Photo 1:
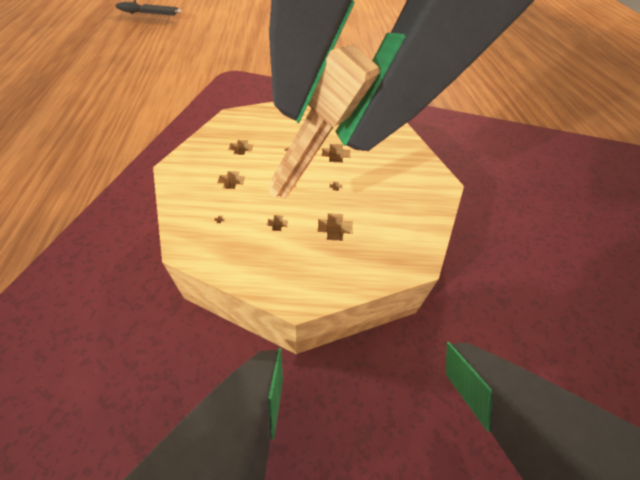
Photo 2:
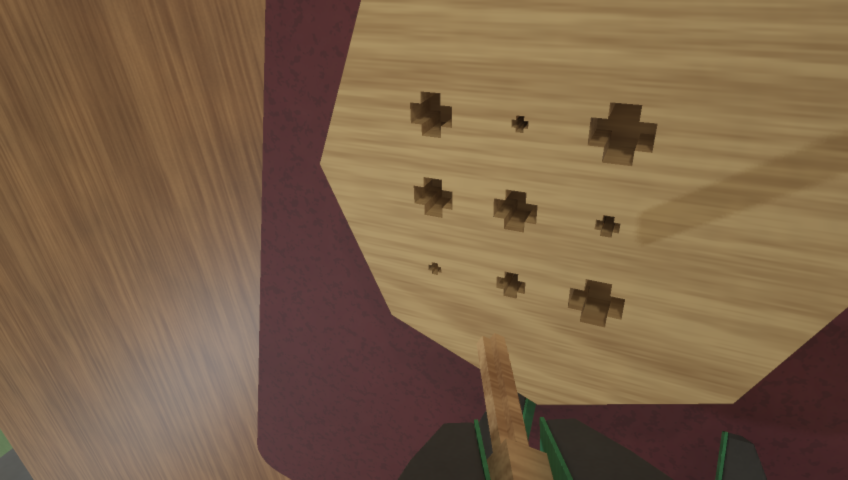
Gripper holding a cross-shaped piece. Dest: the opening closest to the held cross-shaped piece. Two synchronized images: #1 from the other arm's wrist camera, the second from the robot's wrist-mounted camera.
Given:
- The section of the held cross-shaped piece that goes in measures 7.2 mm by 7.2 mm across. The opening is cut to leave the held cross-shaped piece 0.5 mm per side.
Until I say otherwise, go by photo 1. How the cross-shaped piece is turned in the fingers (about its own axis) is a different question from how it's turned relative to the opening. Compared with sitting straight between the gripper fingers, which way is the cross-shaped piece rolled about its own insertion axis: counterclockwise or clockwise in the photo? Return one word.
clockwise

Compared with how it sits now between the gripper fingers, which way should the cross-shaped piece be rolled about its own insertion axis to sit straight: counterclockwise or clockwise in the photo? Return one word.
counterclockwise

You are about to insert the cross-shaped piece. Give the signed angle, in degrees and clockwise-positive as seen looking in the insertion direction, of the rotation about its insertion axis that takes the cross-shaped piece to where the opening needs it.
-30°

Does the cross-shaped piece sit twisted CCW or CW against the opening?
It sits twisted 30° CW.

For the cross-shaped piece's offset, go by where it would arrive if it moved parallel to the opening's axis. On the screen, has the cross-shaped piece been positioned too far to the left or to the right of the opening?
It has been positioned too far to the right.

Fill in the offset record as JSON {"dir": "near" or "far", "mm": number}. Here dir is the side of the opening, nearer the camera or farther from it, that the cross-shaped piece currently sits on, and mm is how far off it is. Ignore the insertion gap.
{"dir": "near", "mm": 4}

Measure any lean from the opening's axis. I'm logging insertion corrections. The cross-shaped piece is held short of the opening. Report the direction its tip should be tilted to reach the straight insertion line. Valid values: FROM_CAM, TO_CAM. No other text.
TO_CAM

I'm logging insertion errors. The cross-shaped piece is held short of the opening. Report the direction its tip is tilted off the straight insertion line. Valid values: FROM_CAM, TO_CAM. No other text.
FROM_CAM

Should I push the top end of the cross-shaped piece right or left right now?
Left
